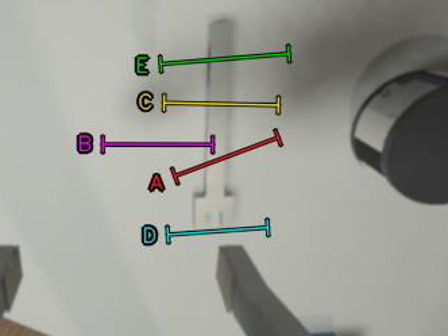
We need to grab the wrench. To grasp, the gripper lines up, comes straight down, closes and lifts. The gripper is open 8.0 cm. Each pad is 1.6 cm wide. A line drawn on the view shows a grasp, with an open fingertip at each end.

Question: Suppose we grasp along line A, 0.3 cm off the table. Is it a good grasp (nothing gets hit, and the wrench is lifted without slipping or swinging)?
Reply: Yes
